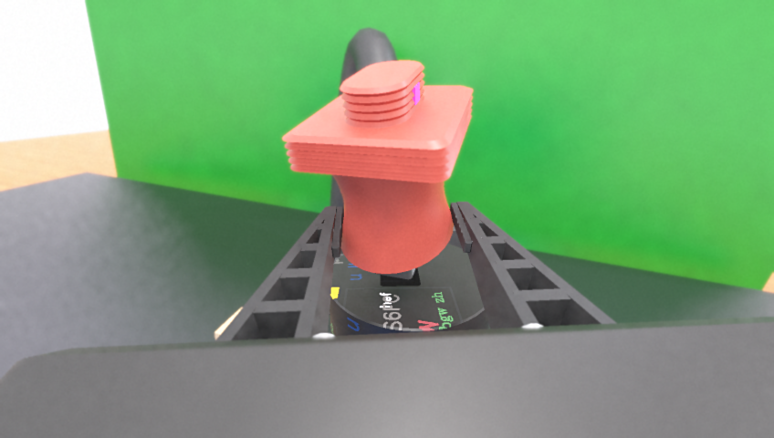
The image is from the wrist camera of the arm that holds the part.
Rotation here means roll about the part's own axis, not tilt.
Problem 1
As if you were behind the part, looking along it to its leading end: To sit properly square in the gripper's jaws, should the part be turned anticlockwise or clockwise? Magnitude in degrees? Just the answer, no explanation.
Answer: Anticlockwise, 21°
